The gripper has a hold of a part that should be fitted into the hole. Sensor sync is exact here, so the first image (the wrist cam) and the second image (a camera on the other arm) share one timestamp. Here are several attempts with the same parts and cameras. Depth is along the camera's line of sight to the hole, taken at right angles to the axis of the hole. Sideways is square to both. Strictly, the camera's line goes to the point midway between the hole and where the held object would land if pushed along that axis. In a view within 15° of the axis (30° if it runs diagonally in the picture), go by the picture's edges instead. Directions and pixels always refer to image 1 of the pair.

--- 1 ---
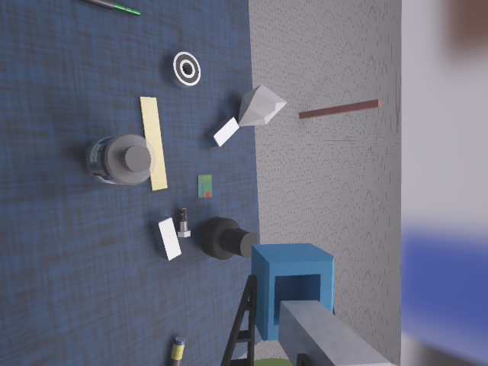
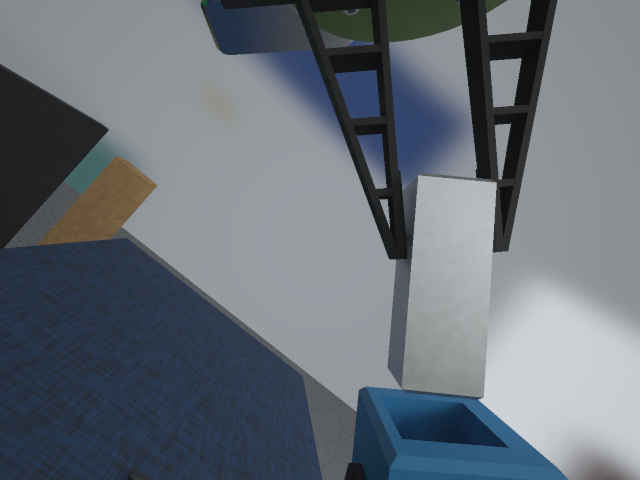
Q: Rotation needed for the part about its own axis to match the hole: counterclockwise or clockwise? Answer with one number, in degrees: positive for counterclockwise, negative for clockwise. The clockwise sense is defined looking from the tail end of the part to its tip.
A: 3

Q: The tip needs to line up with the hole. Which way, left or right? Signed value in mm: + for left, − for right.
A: -6

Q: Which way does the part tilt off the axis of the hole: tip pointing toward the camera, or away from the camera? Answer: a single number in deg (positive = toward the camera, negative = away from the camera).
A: -2

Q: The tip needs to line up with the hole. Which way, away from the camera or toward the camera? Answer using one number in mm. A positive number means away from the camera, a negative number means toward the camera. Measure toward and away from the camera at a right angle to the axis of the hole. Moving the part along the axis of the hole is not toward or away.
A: -1

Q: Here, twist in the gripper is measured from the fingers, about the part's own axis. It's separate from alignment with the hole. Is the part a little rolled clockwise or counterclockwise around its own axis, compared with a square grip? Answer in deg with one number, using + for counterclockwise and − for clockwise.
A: 0

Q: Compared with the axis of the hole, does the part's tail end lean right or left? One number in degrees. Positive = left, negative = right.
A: -2

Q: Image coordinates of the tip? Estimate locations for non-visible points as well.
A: (297, 319)

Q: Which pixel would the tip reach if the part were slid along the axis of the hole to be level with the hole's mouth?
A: (289, 309)

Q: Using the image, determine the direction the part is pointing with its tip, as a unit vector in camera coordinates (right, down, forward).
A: [-0.20, 0.02, 0.98]

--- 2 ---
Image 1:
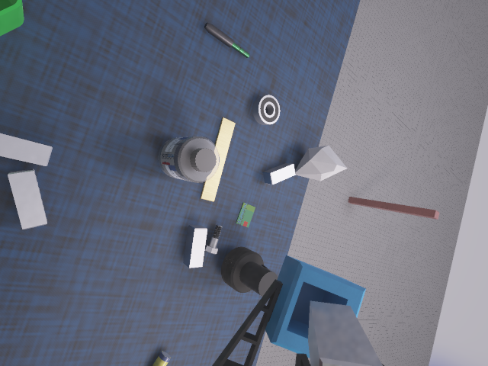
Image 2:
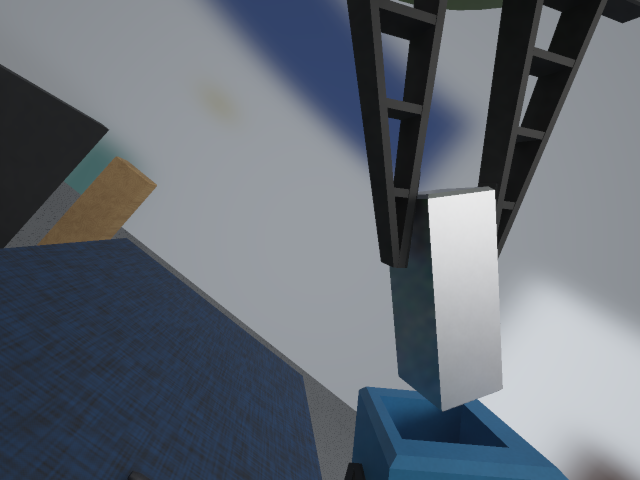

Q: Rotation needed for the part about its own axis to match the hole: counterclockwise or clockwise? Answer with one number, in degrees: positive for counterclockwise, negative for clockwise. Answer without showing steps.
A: -18

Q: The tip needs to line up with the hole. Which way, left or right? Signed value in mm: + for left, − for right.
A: 2

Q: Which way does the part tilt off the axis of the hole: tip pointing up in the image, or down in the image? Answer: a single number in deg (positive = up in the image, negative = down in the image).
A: 4

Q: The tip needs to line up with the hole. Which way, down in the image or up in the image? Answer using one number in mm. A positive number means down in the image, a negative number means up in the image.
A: -1

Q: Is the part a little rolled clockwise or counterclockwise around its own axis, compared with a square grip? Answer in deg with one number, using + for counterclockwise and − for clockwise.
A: 1

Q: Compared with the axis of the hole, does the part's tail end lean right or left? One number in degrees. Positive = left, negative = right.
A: 15

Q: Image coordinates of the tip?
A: (328, 322)

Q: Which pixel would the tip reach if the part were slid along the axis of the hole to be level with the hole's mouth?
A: (322, 316)

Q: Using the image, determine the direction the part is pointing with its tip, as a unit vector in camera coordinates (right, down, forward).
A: [0.17, 0.06, 0.98]

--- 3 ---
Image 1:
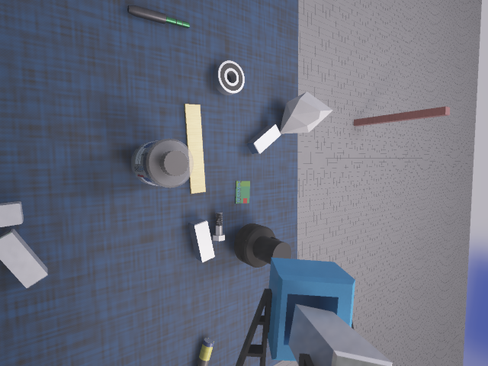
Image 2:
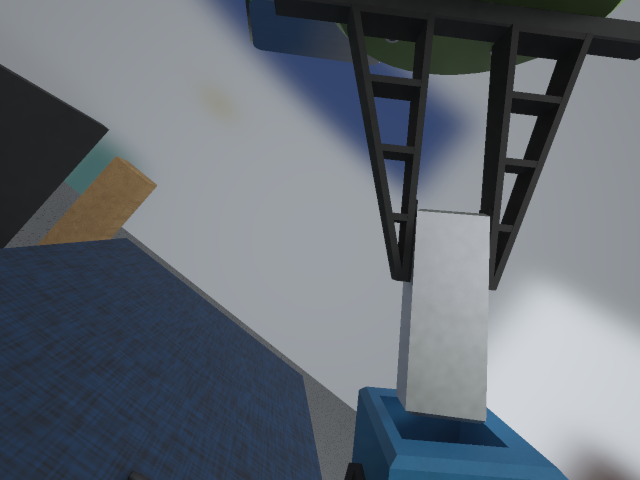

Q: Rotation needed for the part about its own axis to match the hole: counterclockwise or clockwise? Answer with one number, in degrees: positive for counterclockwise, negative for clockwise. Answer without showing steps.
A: 8

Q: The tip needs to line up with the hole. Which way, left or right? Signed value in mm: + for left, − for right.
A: -2

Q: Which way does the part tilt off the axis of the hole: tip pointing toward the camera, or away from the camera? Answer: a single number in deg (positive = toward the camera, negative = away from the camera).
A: -7

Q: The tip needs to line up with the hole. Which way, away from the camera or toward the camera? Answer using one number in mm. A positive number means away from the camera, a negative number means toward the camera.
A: -1

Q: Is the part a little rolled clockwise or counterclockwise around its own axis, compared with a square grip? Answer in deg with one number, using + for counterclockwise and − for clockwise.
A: -8

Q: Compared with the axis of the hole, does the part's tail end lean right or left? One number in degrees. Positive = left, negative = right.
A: -5

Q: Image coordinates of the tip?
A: (310, 327)

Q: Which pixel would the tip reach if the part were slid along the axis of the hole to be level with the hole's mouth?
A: (308, 324)

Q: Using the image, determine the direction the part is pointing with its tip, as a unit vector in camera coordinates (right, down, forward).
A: [-0.05, 0.14, 0.99]

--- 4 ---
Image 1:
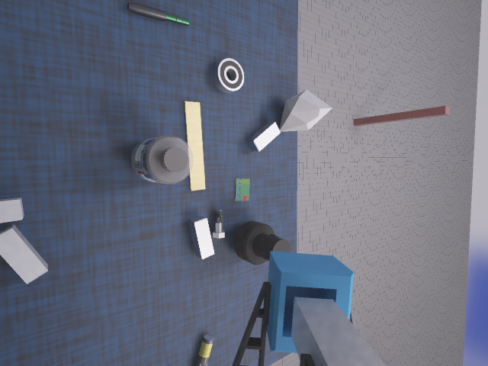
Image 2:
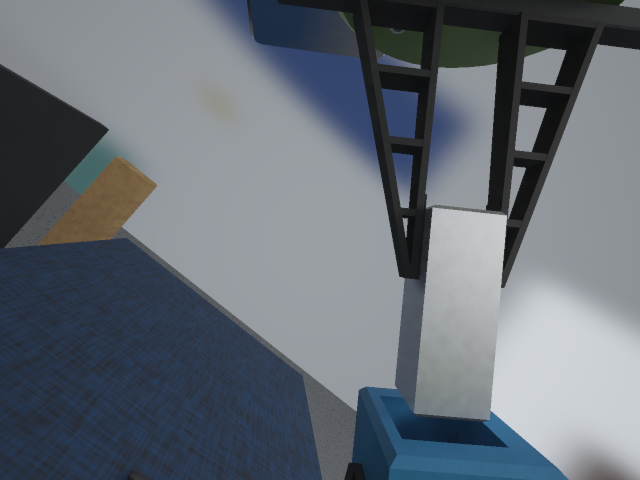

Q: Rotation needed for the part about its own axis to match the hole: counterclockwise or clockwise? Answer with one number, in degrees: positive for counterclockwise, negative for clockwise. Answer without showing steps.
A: 0

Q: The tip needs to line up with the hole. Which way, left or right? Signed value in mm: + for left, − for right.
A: 0

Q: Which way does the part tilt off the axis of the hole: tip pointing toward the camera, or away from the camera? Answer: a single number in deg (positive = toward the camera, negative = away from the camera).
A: 0

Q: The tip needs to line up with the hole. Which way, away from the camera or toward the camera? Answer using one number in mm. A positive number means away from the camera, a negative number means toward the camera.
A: 0

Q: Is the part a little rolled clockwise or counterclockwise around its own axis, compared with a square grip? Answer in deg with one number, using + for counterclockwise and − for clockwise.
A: 0

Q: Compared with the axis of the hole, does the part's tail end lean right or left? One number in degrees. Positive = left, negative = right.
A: 0

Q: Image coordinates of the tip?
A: (311, 316)

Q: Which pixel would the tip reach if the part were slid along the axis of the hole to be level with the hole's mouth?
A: (309, 312)

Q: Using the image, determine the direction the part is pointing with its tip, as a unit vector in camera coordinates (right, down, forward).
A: [-0.03, -0.01, 1.00]

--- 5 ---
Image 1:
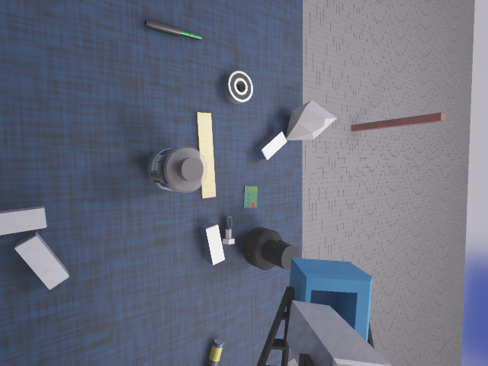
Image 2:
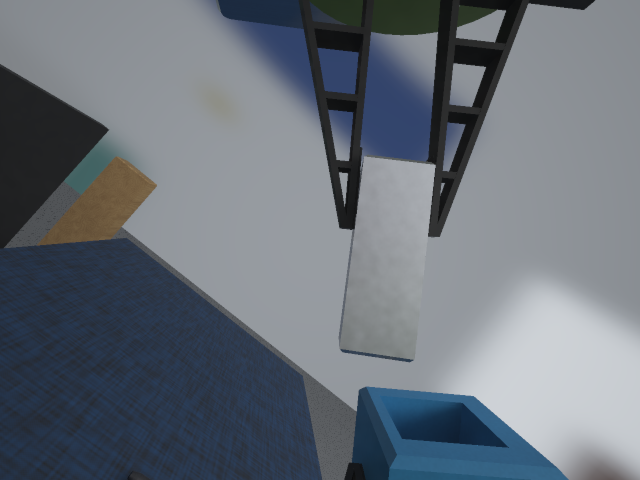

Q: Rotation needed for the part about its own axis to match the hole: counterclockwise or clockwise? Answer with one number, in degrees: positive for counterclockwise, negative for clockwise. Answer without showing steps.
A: 5

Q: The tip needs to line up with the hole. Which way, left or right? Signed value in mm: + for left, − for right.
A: -17

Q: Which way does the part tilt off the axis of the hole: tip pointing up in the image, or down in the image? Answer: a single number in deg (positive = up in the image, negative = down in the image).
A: -4

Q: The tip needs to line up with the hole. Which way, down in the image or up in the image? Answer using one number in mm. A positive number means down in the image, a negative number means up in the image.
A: 4

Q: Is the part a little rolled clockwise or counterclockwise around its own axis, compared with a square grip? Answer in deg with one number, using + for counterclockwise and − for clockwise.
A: -5

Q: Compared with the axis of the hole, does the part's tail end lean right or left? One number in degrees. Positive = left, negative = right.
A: -2

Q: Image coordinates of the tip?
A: (307, 321)

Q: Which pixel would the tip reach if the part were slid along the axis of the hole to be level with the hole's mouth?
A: (299, 307)

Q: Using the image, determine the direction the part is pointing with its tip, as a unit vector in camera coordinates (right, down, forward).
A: [-0.08, 0.07, 0.99]
